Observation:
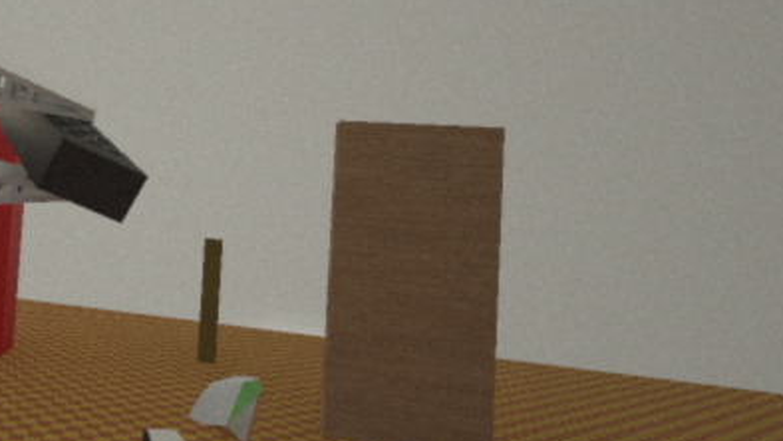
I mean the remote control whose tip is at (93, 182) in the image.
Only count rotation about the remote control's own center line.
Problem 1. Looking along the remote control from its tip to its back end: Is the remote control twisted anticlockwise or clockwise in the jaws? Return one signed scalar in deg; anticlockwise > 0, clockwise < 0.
-18.7
